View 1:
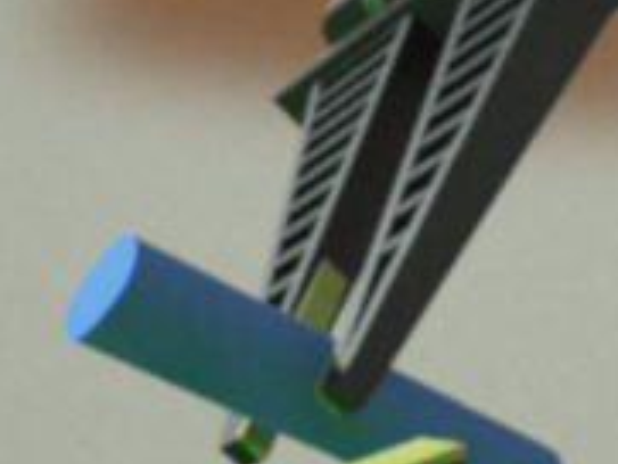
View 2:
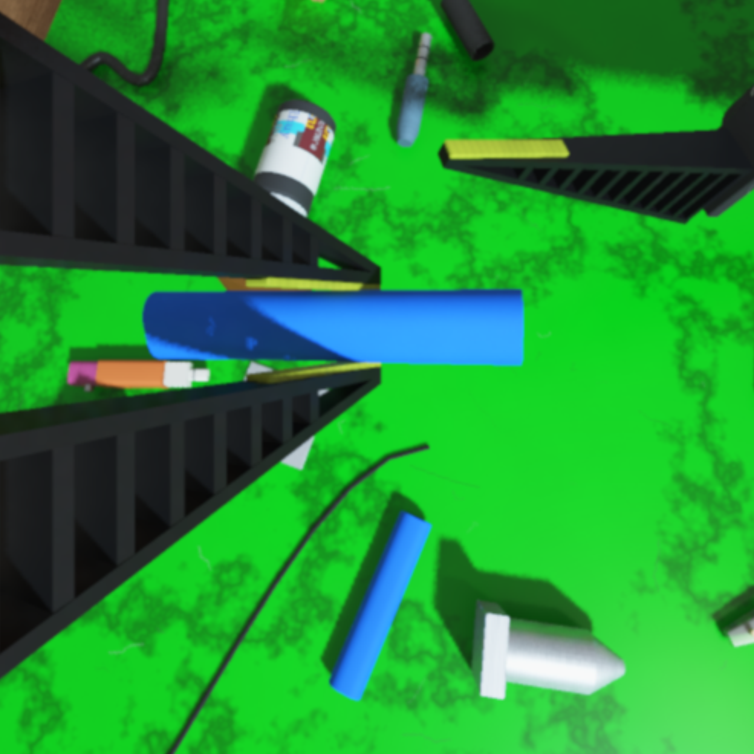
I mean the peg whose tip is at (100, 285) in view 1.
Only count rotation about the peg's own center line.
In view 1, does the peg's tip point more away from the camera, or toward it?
toward

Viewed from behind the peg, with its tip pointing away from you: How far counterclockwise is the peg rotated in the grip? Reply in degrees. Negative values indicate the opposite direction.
-25.5

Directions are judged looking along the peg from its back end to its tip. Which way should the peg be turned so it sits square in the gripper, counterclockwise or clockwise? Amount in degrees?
counterclockwise, 25.5°
